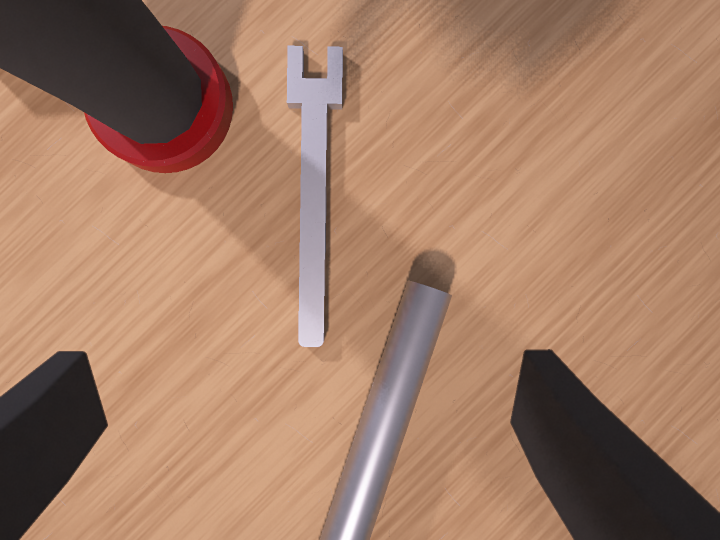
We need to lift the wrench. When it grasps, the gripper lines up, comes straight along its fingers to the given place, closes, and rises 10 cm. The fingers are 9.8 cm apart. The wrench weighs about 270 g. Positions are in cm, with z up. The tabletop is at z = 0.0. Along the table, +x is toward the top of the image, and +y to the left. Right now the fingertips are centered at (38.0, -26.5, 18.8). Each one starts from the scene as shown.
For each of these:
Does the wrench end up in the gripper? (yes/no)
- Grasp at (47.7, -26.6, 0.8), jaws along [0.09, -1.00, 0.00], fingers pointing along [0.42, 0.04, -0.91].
yes
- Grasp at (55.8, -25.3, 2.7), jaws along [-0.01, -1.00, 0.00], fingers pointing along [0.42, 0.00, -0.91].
no
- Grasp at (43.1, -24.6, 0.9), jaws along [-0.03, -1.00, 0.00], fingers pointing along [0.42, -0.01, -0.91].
yes
